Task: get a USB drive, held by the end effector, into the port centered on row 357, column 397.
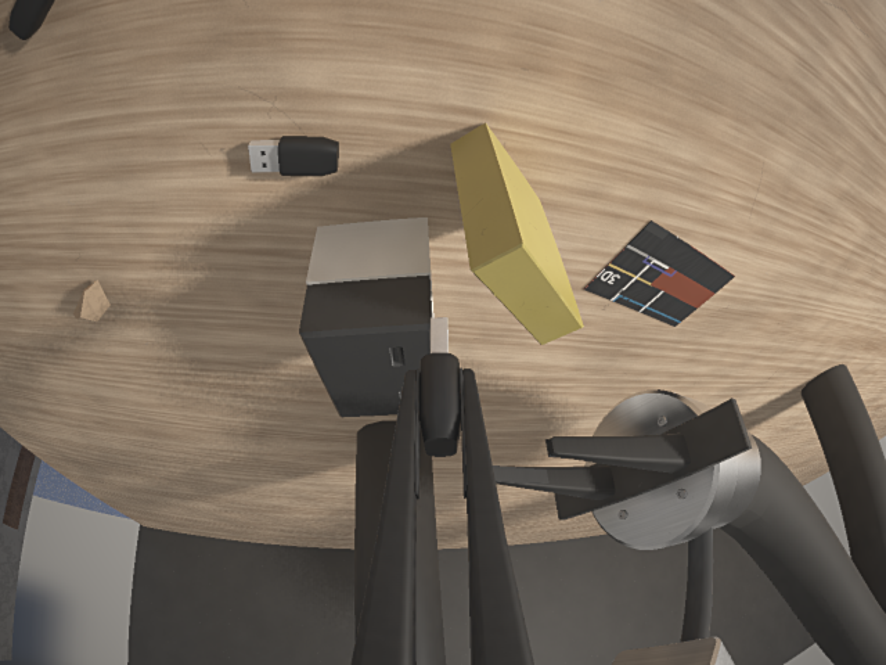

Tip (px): (439, 330)
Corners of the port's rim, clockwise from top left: (388, 347), (402, 346), (405, 365), (392, 366)
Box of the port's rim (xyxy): [388, 346, 405, 366]
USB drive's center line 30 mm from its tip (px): (440, 433)
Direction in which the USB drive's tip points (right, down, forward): [-0.01, -0.81, 0.59]
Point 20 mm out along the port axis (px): (398, 405)
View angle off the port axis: 56°
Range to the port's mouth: 16.1 cm
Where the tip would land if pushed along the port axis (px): (436, 282)
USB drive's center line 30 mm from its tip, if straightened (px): (447, 432)

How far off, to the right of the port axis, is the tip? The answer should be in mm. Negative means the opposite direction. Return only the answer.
+13

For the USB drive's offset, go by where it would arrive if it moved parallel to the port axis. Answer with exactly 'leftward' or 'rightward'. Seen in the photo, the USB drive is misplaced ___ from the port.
rightward

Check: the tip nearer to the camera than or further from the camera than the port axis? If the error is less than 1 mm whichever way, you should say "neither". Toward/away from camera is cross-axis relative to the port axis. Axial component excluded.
Nearer

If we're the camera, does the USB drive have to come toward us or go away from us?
away from us

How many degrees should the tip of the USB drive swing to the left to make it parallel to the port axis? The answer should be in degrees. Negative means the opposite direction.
+3

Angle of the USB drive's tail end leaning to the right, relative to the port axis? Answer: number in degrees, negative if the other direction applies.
-3

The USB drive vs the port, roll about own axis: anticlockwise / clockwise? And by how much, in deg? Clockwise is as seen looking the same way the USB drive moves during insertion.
0°
